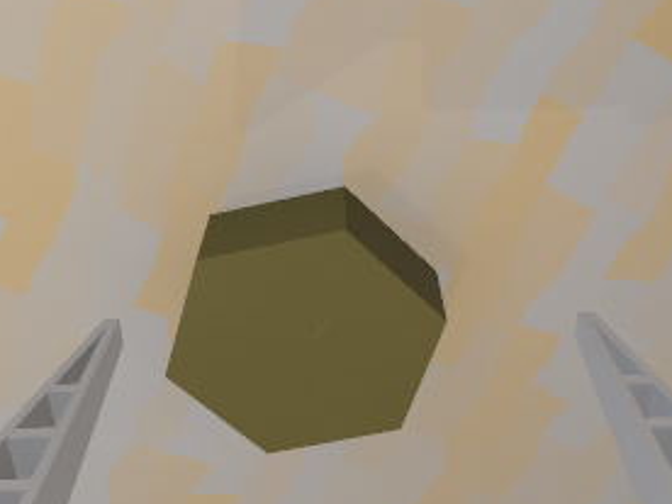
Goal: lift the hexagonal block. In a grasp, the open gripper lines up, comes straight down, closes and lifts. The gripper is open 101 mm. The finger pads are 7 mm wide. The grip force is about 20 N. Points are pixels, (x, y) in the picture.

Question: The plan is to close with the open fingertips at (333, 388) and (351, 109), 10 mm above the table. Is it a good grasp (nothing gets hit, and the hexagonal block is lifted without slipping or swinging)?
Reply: No
